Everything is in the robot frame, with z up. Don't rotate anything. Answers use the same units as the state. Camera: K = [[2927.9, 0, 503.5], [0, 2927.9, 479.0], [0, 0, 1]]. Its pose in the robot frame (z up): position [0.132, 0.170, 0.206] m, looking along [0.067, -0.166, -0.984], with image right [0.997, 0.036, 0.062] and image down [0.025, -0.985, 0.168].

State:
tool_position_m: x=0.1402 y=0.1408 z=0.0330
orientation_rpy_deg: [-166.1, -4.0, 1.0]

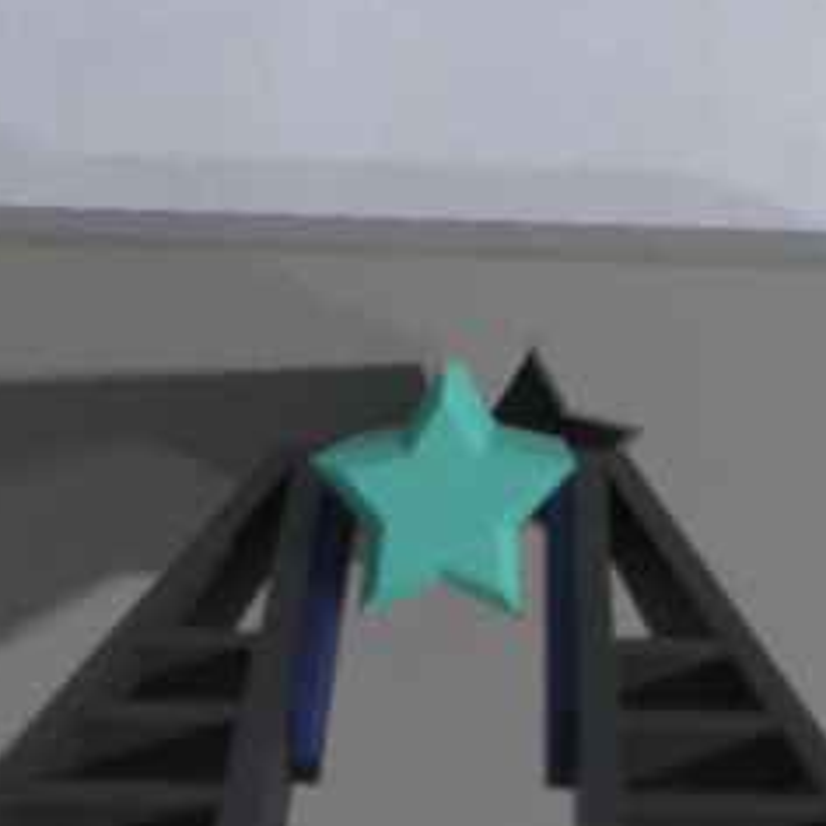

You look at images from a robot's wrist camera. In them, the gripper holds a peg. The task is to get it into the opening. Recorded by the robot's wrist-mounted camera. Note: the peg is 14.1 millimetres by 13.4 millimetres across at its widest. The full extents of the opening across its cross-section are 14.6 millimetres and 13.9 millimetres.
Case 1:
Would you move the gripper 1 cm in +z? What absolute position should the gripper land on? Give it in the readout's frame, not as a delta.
x=0.1402 y=0.1408 z=0.0430

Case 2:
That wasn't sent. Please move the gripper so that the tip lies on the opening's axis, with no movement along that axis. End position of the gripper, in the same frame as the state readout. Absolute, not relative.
x=0.1449 y=0.1410 z=0.0330
